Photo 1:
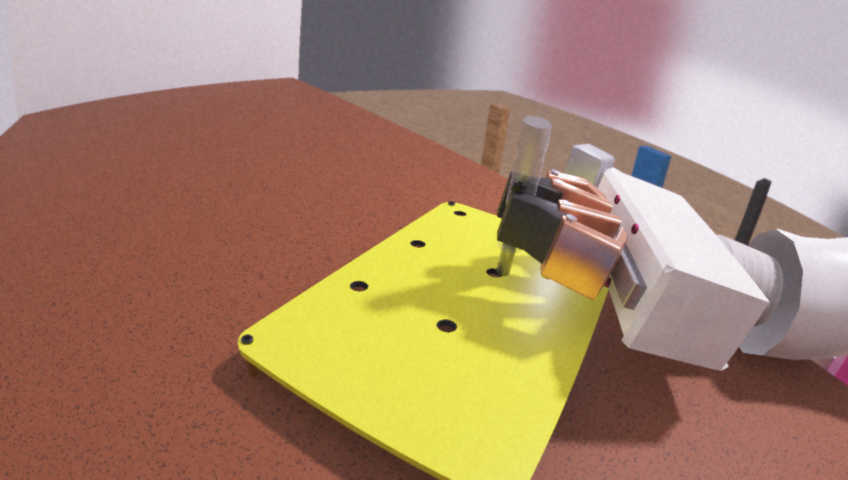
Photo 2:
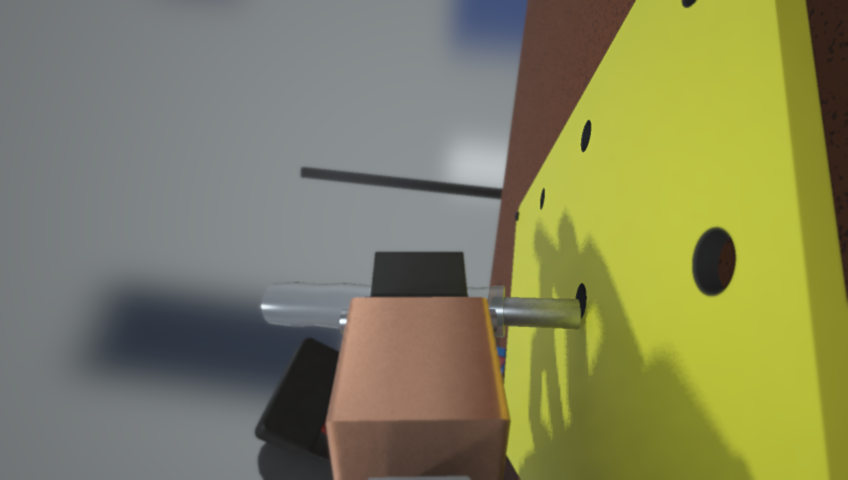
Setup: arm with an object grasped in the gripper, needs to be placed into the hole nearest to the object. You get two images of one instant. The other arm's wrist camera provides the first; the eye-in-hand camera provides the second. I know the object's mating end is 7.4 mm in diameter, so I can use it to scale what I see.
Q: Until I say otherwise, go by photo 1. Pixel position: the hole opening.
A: [494, 272]

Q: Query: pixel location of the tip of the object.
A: [502, 271]

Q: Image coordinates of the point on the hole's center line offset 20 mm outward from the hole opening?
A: [501, 239]

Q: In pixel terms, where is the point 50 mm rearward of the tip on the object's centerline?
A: [522, 192]

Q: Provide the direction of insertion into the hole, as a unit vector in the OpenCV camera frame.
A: [-0.10, 0.87, 0.48]

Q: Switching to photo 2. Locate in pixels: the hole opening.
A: [580, 300]

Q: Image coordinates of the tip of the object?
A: [578, 314]

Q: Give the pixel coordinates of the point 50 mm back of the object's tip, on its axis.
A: [387, 307]

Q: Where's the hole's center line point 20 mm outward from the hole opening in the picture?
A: [502, 291]

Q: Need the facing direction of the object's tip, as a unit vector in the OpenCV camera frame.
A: [0.97, -0.01, -0.23]

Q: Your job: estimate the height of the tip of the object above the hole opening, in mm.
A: 1.1 mm

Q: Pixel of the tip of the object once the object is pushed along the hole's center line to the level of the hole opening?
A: [583, 314]

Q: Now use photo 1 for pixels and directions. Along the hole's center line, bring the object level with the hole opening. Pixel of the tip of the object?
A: [502, 273]

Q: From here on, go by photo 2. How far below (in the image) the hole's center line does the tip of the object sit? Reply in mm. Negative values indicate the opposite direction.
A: 3.3

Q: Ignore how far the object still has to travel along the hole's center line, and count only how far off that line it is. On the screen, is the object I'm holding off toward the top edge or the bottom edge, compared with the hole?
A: bottom

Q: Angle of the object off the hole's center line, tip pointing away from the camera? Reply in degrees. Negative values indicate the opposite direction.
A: -10.6

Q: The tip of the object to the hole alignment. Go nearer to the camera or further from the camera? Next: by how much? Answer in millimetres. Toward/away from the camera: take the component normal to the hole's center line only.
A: Further, 2.8 mm

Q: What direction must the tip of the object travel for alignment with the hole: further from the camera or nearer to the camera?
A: Further

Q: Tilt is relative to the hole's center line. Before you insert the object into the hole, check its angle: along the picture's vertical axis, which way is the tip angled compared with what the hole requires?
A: Up

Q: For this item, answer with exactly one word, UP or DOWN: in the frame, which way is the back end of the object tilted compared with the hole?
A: DOWN
